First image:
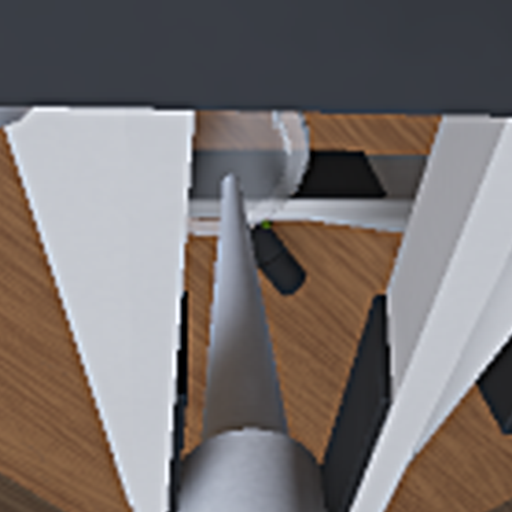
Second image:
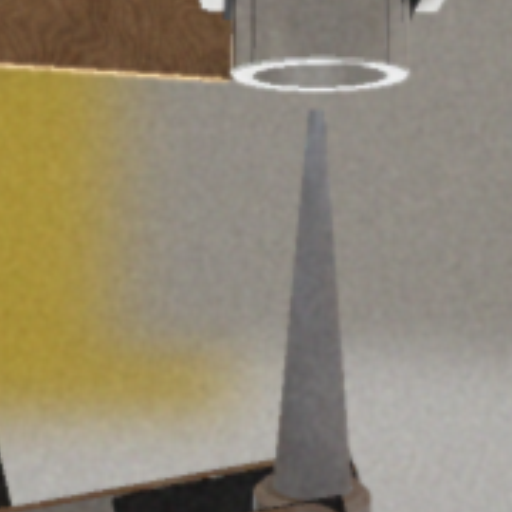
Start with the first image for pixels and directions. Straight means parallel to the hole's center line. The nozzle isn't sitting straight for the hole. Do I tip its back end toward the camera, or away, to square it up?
Away
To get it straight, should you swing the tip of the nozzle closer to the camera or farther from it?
closer
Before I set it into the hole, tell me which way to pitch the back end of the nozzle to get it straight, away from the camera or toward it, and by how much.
Away from the camera by 3°
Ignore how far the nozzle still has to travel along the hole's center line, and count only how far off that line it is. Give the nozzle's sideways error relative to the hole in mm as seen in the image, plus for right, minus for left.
+0.8 mm
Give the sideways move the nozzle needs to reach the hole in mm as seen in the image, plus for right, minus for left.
-0.8 mm
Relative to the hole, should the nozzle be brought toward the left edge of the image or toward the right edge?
It should be brought toward the left edge.
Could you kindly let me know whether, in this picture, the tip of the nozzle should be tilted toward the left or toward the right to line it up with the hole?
The tip should be tilted toward the left.
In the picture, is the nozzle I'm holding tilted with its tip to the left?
No
